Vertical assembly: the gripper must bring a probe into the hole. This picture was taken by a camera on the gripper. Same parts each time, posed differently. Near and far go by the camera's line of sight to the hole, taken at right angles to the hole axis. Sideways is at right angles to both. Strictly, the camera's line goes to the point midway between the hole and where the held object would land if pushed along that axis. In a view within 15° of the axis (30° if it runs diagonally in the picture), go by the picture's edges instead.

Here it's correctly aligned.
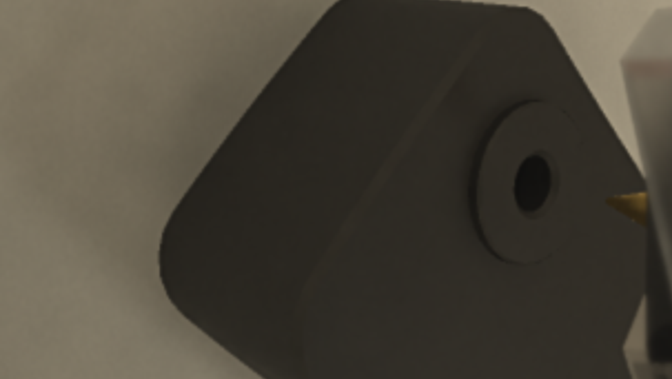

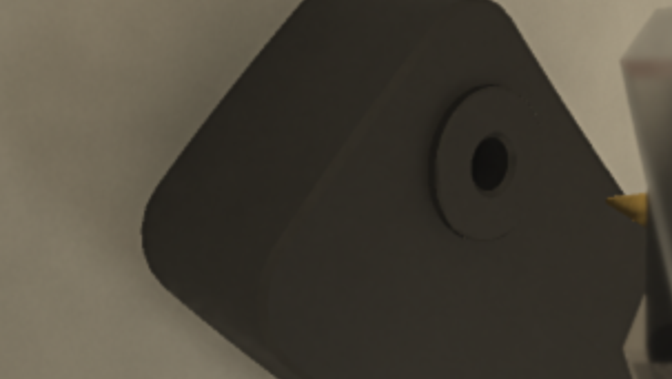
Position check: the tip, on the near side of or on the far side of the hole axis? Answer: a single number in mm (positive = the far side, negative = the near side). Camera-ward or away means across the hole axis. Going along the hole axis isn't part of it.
-1.5
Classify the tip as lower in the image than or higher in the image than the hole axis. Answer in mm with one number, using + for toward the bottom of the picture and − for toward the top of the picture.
1.2
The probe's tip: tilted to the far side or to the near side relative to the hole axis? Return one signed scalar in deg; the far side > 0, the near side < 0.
0
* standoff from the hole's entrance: 20.9 mm

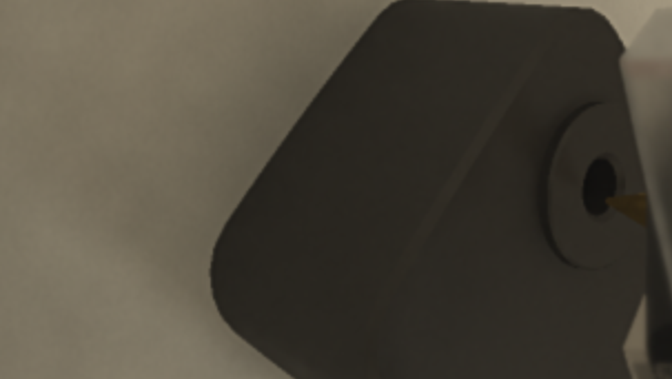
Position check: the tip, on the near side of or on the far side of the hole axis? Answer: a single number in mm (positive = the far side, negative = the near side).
-3.1
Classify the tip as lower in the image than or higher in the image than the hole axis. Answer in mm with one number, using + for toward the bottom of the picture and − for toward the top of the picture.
1.5
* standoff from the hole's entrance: 3.1 mm

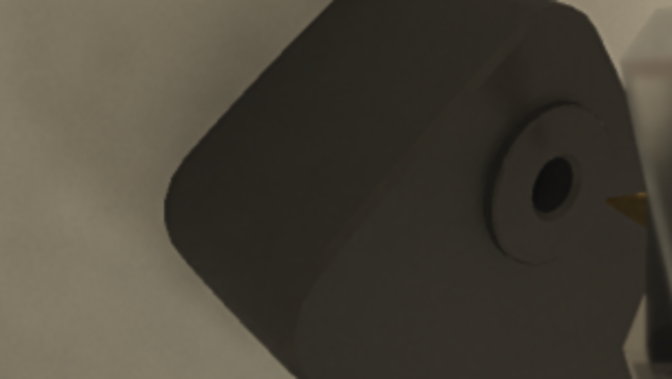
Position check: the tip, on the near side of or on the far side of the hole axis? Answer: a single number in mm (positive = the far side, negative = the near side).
0.9
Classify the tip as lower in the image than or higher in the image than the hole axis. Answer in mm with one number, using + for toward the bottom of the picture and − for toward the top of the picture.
-1.3
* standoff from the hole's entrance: 7.2 mm

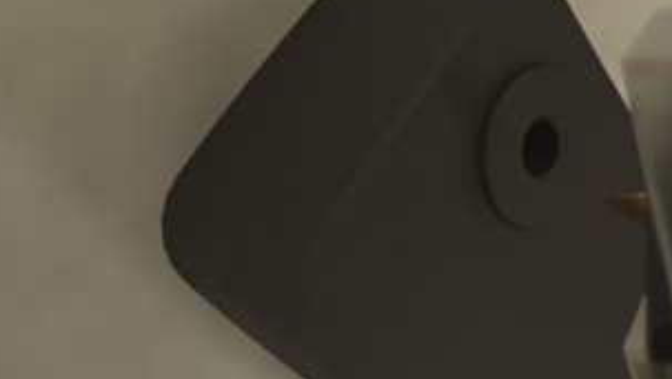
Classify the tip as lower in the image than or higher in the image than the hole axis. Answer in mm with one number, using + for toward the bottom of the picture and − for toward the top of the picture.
4.7
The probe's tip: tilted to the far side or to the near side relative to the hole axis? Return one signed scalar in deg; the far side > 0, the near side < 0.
0
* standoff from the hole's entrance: 10.5 mm

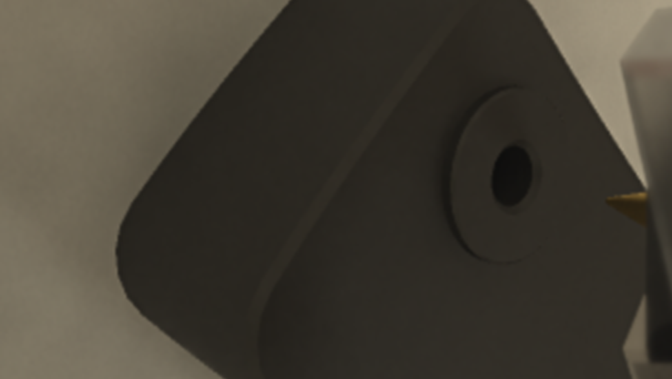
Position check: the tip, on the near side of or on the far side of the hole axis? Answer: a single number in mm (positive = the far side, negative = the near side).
8.1
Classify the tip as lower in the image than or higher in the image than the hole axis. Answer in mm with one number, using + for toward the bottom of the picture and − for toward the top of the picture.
0.3
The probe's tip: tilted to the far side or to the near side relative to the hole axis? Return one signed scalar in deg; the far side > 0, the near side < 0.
0
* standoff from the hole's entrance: 7.8 mm

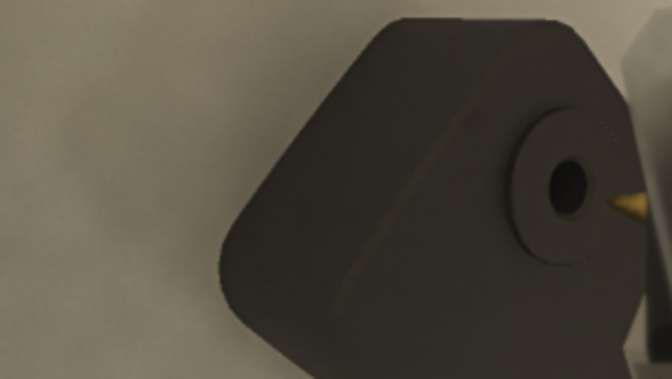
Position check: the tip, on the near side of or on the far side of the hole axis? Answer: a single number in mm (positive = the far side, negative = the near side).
-5.5
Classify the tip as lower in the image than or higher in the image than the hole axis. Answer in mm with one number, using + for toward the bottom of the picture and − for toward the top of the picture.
0.8
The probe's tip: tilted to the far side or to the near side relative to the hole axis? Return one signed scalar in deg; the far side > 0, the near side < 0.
-7
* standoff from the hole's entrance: 11.7 mm

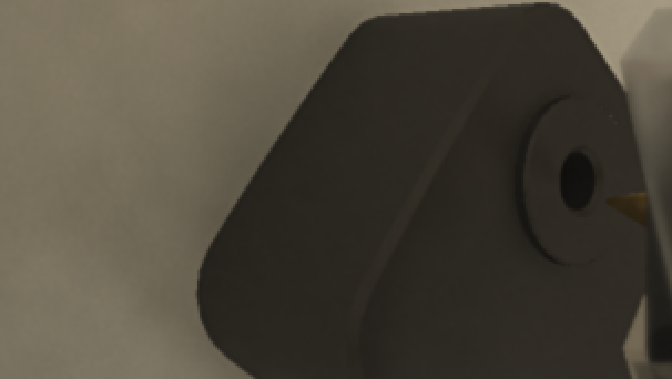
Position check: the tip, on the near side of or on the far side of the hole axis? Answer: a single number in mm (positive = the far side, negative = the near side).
-1.2
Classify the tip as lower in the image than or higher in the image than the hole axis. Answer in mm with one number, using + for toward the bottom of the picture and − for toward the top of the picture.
2.2
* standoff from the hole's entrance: 5.0 mm
